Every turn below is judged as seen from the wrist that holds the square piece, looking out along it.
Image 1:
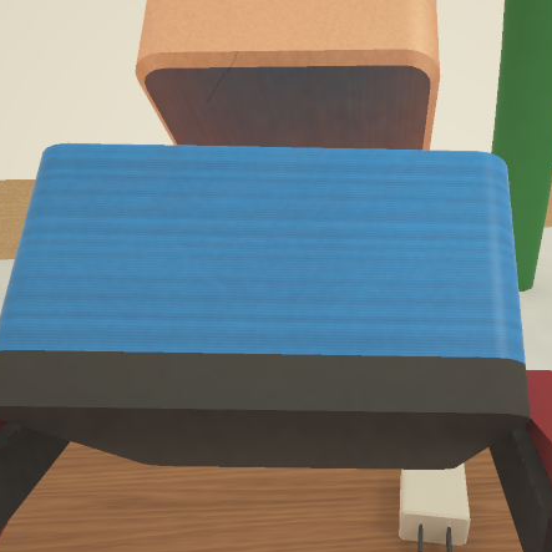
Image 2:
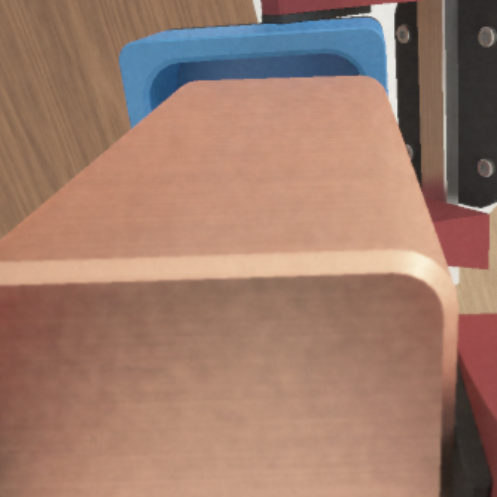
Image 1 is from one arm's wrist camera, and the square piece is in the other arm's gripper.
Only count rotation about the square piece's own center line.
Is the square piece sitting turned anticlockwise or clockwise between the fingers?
Anticlockwise
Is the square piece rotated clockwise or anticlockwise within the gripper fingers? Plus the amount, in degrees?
Anticlockwise, 2°
